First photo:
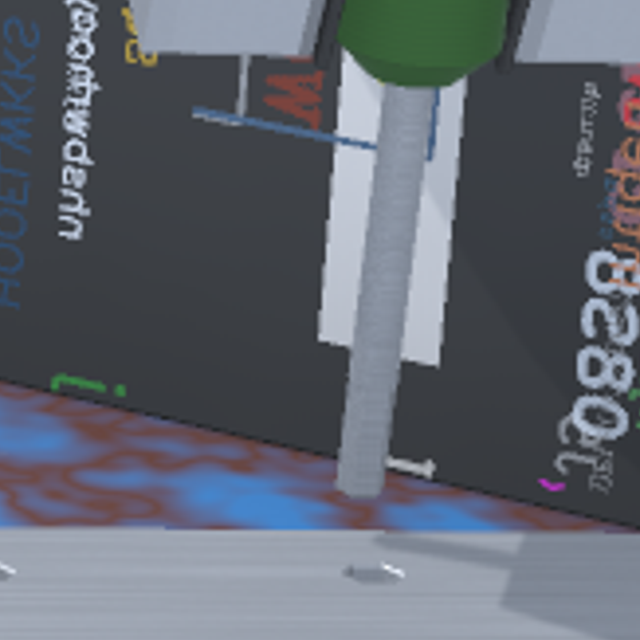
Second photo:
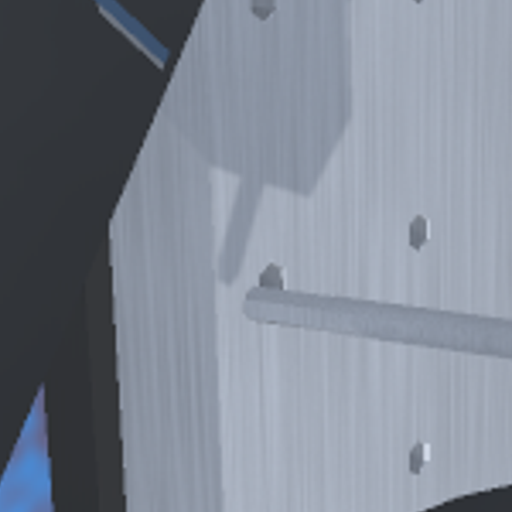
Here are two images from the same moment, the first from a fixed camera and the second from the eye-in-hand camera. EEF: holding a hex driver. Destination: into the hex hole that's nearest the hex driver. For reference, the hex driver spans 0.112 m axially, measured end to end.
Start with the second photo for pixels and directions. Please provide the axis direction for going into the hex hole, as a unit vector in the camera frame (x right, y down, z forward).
[-0.90, -0.17, 0.41]
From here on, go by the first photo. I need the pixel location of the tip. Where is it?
[359, 490]
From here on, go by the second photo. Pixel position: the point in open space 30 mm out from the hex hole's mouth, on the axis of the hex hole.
[504, 325]
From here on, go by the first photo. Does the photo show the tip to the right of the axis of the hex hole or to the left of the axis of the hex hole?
left
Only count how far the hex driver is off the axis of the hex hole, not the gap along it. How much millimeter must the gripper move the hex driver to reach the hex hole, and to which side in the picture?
1.7 mm to the right
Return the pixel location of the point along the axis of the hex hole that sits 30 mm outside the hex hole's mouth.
[406, 214]
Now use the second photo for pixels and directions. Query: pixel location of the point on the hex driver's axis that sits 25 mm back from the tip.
[465, 333]
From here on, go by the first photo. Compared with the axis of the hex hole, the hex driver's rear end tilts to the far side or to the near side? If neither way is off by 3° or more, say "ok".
near side
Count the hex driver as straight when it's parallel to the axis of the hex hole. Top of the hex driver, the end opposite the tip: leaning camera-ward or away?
Camera-ward
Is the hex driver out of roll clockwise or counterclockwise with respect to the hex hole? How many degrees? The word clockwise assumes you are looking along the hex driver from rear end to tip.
Unclear from this view: somewhere between 29° clockwise and 8° counterclockwise. A closer look or another angle would help.
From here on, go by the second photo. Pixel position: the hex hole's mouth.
[272, 283]
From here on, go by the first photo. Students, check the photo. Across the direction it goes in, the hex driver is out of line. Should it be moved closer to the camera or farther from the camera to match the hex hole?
Closer
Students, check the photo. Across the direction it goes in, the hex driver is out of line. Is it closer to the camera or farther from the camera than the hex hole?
Farther
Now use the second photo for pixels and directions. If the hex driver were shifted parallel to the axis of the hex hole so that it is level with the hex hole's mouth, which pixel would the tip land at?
[222, 297]
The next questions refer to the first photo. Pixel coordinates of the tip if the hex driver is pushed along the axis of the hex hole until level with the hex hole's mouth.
[355, 535]
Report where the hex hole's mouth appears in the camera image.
[373, 573]
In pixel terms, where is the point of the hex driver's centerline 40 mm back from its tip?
[416, 30]
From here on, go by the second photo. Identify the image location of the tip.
[252, 303]
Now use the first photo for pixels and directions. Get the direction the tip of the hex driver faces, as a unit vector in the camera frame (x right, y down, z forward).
[-0.12, 0.91, 0.40]
